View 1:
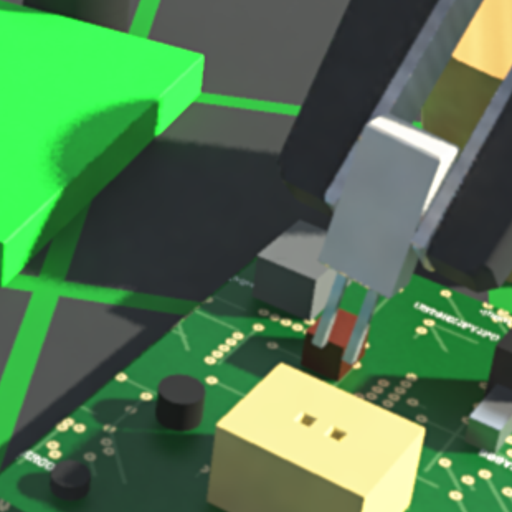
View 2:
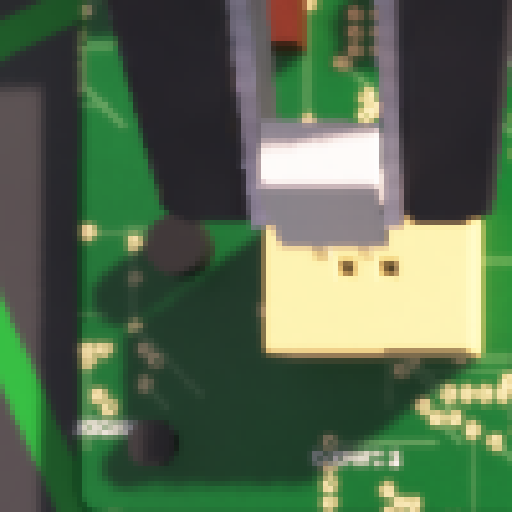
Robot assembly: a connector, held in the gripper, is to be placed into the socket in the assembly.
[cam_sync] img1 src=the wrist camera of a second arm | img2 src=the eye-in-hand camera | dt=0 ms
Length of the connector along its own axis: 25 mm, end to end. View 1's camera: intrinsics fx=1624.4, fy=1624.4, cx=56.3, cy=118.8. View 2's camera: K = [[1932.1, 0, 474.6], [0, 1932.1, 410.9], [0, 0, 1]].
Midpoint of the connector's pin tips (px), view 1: [333, 351]
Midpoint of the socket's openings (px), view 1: [320, 426]
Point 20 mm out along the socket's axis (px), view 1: [347, 265]
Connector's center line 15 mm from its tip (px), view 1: [380, 224]
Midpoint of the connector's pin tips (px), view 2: [345, 253]
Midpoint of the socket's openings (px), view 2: [366, 268]
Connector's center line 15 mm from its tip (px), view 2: [329, 197]
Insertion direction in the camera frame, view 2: [0.12, 0.04, 0.99]
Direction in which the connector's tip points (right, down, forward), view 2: [0.01, 0.19, 0.98]
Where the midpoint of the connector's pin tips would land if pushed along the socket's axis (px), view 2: [366, 267]
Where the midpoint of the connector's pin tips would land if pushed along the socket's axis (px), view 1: [321, 426]
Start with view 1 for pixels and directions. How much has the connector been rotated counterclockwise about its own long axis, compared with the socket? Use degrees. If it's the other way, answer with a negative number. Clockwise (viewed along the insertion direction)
0.0
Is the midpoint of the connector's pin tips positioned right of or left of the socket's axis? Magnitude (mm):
0 mm
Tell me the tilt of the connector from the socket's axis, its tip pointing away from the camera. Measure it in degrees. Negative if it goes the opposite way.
-5.5
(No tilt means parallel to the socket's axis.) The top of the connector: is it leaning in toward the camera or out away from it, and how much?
Out away from the camera, 5.5 degrees
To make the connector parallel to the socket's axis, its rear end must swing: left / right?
Left
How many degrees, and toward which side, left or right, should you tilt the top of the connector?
9.2 degrees, left
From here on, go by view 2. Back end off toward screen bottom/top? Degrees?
Toward screen top, 8.5°
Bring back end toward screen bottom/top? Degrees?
Toward screen bottom, 8.5°
